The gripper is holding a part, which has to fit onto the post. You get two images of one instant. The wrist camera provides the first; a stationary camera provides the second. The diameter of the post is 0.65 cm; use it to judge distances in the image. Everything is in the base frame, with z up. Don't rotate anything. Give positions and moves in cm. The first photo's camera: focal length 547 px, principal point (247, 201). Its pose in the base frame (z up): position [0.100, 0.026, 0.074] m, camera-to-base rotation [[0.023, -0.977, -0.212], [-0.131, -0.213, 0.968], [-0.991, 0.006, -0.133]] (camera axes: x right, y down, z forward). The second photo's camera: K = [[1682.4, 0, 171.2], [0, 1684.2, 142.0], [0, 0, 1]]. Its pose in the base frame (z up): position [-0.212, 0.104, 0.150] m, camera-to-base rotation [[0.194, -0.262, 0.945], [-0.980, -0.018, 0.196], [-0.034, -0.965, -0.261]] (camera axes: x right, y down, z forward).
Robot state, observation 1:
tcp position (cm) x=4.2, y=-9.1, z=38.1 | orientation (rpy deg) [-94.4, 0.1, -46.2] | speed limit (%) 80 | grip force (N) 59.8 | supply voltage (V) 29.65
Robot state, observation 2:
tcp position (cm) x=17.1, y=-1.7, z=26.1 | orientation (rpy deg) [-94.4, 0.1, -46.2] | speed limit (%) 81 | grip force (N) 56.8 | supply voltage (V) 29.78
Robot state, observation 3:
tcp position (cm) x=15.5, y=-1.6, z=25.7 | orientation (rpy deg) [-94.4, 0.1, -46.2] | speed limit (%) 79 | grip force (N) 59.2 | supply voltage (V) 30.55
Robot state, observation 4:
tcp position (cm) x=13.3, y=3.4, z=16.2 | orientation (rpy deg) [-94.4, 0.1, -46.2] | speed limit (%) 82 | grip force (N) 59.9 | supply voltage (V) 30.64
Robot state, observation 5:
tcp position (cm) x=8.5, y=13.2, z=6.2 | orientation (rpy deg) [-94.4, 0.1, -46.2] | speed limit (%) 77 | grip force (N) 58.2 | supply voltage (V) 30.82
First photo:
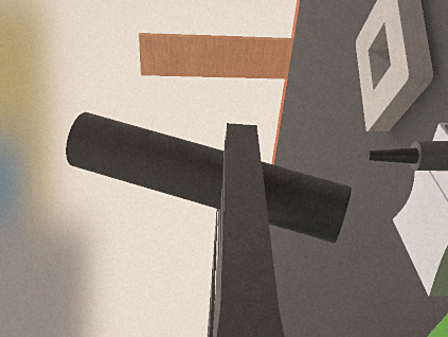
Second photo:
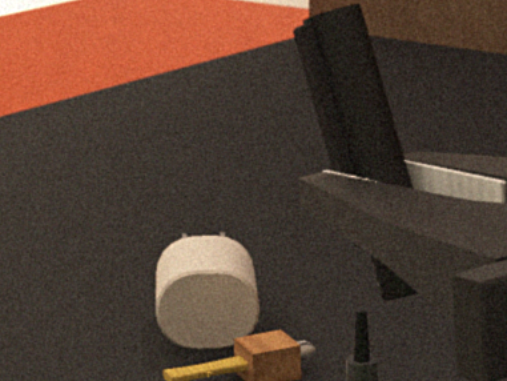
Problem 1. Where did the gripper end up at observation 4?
x=13.3, y=3.4, z=16.2
